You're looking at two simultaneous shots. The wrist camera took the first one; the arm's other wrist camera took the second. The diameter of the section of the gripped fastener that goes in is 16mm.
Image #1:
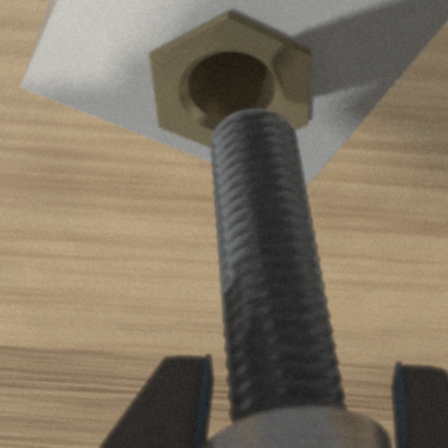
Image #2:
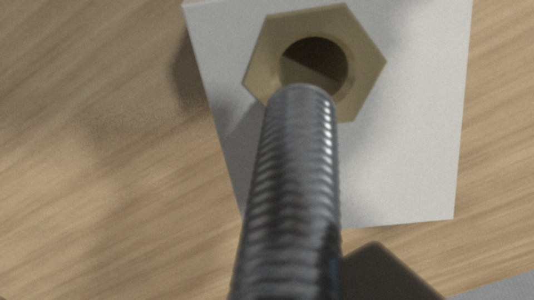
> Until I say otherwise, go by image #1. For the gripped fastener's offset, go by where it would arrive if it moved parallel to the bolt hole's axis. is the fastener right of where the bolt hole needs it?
yes
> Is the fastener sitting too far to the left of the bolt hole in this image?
No
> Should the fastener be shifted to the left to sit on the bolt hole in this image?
Yes
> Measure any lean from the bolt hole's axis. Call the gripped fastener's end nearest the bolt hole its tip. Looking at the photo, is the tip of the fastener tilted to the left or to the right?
To the left.
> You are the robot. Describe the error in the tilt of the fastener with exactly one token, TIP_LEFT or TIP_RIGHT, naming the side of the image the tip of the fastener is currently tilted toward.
TIP_LEFT
